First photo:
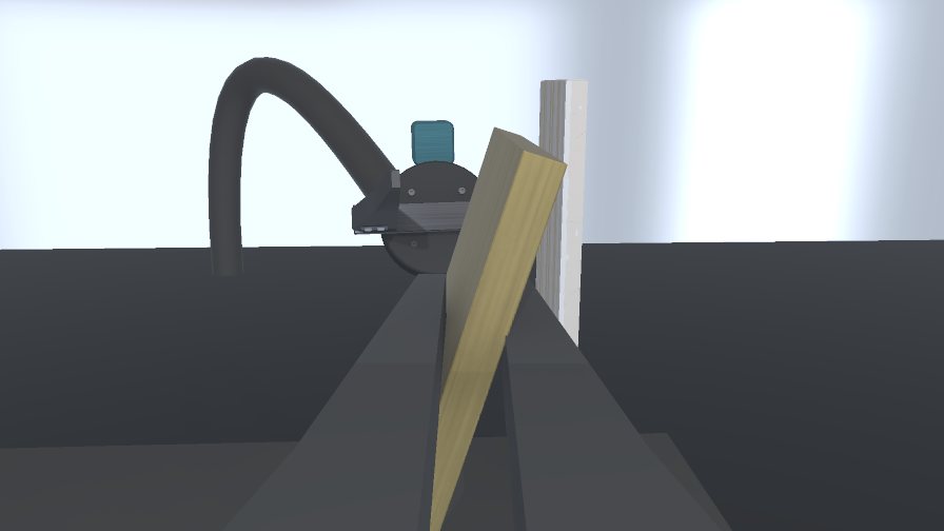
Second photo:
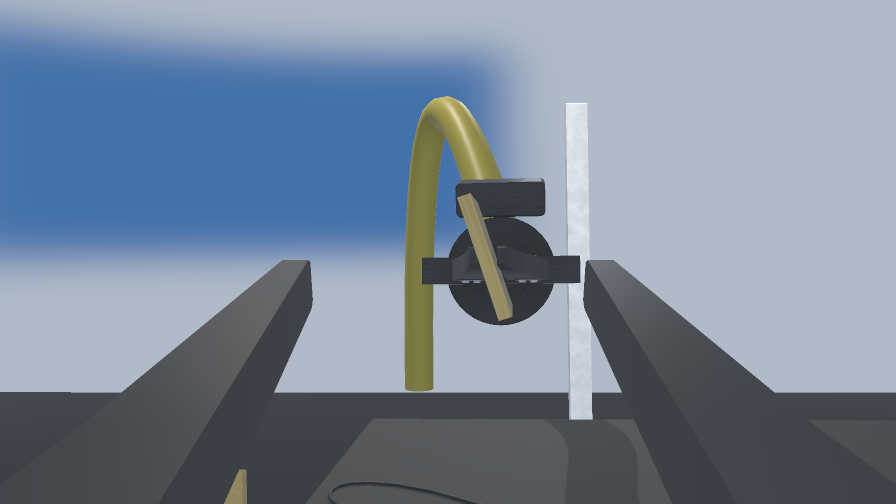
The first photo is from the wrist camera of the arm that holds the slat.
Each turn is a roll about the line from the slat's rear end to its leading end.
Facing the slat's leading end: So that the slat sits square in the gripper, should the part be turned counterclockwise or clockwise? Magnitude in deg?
clockwise, 18 degrees

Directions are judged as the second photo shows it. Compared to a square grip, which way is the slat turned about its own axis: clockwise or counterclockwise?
counterclockwise

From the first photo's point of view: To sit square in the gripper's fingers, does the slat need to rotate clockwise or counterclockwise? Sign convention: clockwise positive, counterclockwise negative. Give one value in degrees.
-18
